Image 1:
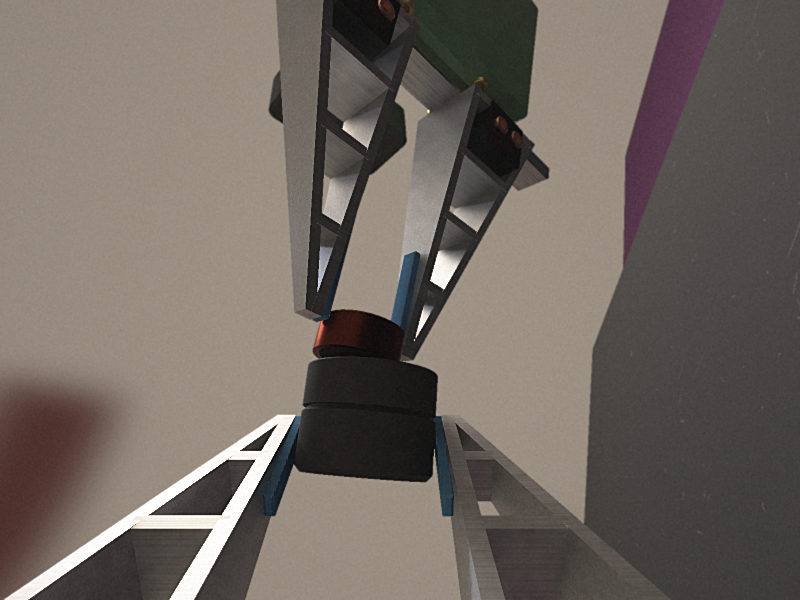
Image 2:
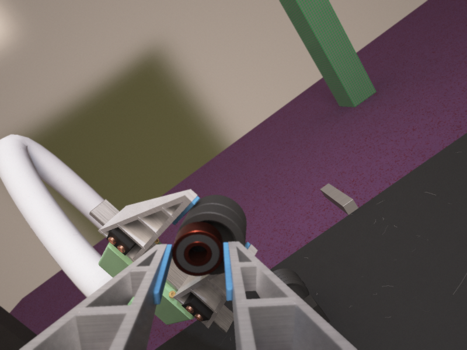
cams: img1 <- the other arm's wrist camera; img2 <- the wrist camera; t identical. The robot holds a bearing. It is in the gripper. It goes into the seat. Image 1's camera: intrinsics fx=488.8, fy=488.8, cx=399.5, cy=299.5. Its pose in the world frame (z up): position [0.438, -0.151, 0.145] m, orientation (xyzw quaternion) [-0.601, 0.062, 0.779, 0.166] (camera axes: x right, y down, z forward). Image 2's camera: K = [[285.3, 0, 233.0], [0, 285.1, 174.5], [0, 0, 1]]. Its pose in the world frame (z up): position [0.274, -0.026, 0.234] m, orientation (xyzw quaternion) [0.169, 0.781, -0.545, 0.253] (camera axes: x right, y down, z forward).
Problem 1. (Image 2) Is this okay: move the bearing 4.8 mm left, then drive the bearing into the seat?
Not yet. That move goes the wrong way. Tilt the bearing's back end 8° left and 3° away from the camera, pivoting on its leading end. Move the bearing 4.8 mm right. Then push it straight in.
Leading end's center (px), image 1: (355, 360)
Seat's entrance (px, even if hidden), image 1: (373, 370)
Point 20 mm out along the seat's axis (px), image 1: (381, 292)
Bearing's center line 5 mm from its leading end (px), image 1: (360, 341)
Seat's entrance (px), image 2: (210, 244)
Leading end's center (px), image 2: (198, 243)
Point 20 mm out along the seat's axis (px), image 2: (202, 271)
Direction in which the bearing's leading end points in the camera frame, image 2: [-0.07, -0.26, 0.96]
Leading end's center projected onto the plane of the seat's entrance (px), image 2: (199, 241)
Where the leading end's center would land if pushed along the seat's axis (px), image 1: (354, 367)
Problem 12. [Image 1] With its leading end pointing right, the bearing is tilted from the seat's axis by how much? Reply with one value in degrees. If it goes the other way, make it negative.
-6
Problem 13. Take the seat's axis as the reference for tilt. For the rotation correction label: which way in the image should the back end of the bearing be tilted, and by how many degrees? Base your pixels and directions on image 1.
Left, 6°
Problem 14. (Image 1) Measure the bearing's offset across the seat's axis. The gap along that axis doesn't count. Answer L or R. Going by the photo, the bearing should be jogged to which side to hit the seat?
R
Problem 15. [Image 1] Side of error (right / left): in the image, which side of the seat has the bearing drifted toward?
Left
